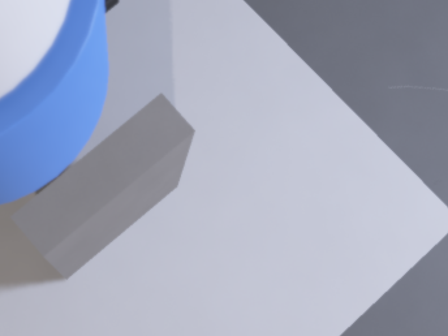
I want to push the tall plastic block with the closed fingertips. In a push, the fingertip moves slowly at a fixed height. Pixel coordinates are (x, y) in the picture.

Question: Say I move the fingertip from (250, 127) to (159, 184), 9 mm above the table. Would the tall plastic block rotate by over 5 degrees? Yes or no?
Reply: No

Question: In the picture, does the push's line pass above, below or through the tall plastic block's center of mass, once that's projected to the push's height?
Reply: Through it

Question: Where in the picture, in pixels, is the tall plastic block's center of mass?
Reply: (107, 199)

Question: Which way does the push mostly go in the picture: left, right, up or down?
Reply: left
